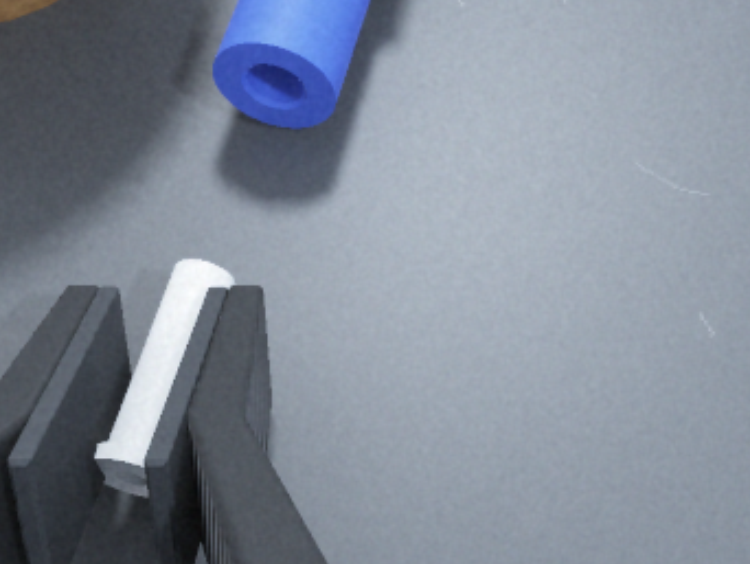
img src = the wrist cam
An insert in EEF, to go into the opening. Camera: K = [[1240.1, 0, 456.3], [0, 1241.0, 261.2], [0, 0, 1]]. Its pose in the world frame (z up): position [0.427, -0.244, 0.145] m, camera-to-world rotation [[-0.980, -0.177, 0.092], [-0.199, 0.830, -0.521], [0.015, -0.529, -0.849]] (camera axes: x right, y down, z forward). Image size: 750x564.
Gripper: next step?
It's lined up and straight, so push it straight in.

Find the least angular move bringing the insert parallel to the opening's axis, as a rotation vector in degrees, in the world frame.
[0, 0, 0]

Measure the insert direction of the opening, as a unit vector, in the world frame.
[0.00, -1.00, 0.00]
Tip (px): (205,276)
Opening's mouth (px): (274,87)
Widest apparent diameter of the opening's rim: 60 px
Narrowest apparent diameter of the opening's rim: 35 px
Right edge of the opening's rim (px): (301,97)
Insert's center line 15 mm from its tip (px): (166,381)
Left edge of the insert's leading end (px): (175,266)
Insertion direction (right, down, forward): [0.20, -0.83, 0.52]
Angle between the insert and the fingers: 33 degrees
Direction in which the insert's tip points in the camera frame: [0.20, -0.83, 0.52]
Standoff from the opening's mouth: 31.6 mm
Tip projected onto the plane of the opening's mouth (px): (274,87)
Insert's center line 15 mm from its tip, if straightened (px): (167,381)
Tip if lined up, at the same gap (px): (205,276)
